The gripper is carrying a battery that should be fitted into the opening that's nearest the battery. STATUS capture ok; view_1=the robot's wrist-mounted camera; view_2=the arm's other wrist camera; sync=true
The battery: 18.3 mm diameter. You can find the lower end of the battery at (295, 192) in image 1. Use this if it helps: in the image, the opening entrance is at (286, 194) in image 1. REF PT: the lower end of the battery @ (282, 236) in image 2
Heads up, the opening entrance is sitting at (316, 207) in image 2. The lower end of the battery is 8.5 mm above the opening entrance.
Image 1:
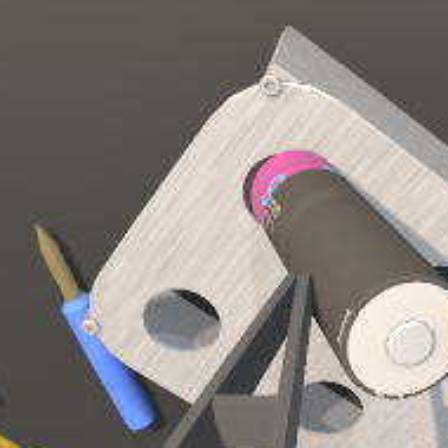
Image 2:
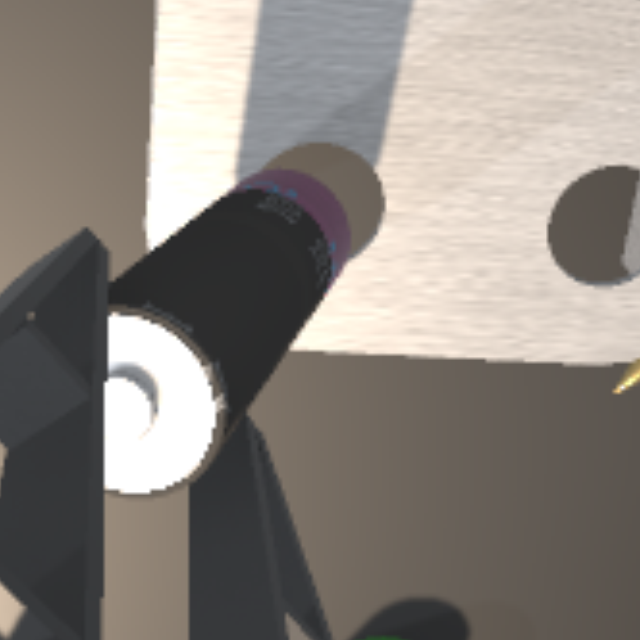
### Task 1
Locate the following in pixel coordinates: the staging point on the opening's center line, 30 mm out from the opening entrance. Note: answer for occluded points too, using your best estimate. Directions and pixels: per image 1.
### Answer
(271, 268)
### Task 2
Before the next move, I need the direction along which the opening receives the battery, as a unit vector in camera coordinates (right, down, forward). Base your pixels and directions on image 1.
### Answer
[-0.01, -0.56, 0.83]
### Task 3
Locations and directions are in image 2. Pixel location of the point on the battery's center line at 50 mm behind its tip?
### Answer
(173, 352)
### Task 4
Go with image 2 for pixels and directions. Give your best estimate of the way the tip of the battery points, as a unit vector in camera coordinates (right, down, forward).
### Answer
[0.31, -0.31, 0.90]
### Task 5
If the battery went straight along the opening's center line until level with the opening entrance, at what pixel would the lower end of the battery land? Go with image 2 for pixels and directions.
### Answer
(277, 210)
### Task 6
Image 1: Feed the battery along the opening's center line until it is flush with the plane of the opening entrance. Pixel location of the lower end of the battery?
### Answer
(298, 174)
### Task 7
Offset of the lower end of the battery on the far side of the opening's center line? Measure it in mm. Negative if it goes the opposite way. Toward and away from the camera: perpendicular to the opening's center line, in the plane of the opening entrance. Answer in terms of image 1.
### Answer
-5.1
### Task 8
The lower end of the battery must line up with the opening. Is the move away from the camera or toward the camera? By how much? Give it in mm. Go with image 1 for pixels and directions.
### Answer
Away, 5.1 mm
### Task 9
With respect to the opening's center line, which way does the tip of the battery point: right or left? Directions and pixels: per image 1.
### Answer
Left
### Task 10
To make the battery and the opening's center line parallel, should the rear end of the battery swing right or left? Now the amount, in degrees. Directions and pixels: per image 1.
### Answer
Left, 16°
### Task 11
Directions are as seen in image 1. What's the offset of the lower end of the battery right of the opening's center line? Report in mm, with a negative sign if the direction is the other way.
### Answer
1.6
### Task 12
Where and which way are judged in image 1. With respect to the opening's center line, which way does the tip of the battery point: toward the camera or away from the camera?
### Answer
Away
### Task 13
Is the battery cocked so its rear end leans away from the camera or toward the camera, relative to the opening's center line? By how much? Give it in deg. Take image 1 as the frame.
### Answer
Toward, 12°
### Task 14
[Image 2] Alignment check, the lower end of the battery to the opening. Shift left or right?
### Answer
Right
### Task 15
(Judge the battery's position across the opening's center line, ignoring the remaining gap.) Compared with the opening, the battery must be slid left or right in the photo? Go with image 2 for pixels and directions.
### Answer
Right
